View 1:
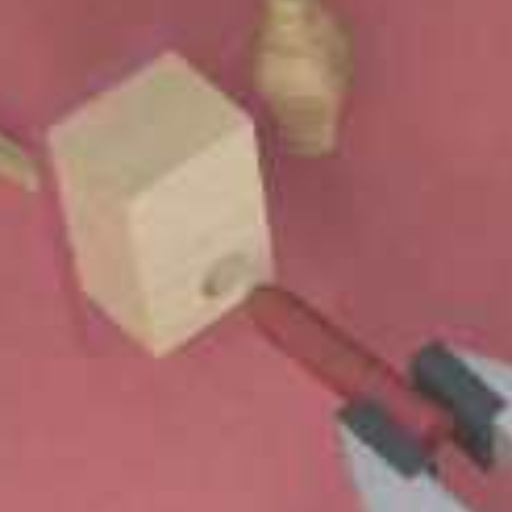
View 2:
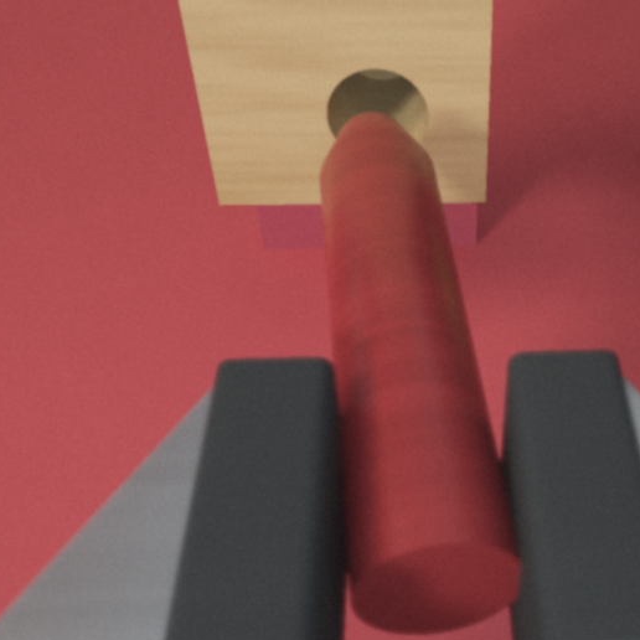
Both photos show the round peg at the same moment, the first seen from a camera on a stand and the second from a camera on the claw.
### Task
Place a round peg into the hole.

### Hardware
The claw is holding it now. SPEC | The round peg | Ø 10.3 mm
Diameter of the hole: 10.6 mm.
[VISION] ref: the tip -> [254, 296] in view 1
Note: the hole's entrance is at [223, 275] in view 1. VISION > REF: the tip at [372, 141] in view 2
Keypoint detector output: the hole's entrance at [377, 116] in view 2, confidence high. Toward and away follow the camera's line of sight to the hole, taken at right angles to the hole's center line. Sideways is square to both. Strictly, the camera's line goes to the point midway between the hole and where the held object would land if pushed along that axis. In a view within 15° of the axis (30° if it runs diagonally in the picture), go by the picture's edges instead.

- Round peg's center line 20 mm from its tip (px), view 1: [328, 354]
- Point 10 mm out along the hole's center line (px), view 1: [255, 304]
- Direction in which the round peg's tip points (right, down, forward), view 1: [-0.75, -0.52, 0.40]
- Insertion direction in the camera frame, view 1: [-0.68, -0.54, 0.49]
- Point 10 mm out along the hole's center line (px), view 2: [376, 167]
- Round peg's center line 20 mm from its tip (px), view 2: [393, 281]
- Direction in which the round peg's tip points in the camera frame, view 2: [-0.18, -0.72, 0.68]
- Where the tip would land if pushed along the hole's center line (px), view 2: [374, 90]
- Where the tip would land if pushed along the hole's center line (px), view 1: [221, 266]
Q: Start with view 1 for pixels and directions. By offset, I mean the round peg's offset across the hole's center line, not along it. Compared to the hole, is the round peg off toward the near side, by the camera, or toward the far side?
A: Toward the near side, 2.7 mm.
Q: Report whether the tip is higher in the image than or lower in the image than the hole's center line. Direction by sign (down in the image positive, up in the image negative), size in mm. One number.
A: -1.0
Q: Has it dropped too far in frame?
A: No
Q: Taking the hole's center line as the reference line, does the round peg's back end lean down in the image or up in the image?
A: Up
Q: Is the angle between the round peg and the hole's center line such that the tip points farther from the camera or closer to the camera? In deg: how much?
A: 5° closer
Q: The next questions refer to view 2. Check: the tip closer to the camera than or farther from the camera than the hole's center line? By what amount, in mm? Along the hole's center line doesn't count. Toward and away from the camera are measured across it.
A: 2.9 mm closer
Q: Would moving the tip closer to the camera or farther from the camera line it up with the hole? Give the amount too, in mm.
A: 2.9 mm farther
